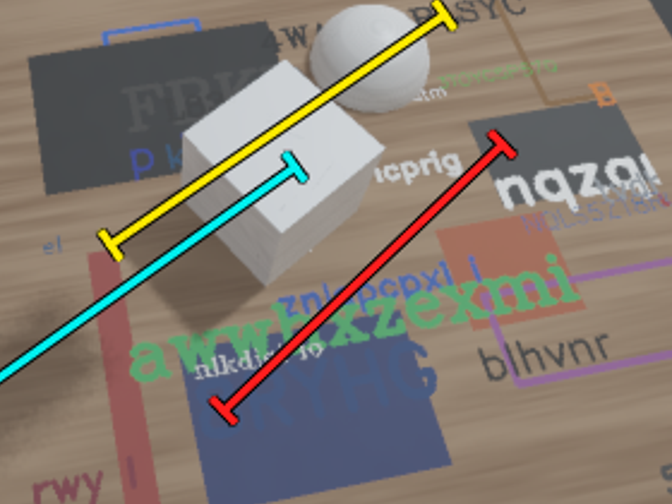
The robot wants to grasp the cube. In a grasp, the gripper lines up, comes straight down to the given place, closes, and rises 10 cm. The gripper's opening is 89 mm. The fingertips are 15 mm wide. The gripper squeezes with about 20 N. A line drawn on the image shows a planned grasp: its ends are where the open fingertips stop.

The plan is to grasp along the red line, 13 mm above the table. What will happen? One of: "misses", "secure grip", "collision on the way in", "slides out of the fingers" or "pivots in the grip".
misses
